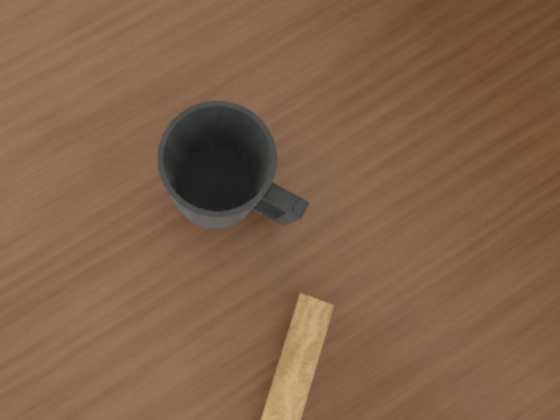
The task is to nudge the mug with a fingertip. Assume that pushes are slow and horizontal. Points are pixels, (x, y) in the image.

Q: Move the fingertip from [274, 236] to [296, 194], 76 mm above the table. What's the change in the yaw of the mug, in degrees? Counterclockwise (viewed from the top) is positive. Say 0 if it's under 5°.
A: 19
